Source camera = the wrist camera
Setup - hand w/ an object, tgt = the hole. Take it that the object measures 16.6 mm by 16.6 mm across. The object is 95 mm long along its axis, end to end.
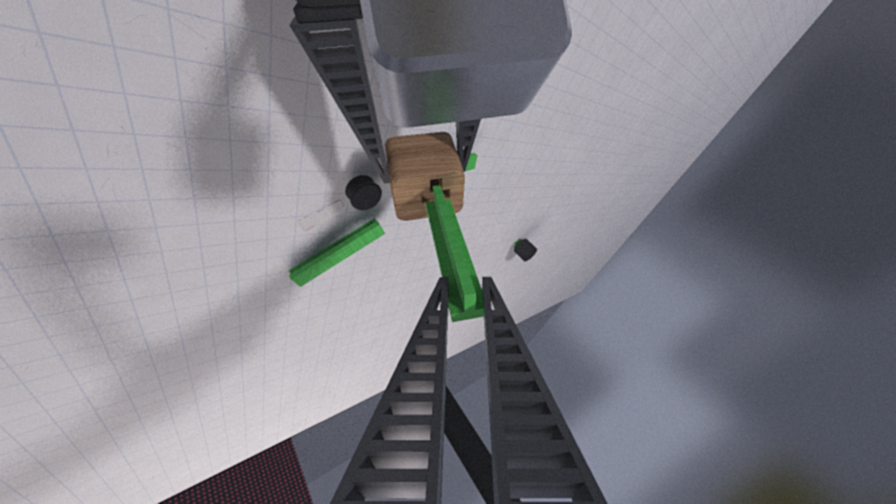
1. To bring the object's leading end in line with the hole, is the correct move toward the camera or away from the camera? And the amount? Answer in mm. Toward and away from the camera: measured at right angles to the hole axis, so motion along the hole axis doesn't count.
0.0 mm
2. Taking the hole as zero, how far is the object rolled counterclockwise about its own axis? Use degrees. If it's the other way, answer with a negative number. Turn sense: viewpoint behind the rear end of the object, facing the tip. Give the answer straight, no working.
0
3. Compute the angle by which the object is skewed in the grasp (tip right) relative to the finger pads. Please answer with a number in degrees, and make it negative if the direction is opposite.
-12
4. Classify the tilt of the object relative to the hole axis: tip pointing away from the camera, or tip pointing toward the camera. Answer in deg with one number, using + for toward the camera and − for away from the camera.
-16
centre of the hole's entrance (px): [435, 190]
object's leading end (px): [437, 197]
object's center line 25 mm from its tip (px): [443, 218]
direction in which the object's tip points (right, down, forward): [-0.20, -0.63, 0.75]
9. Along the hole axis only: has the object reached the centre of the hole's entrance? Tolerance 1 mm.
no
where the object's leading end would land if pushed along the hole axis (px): [435, 190]
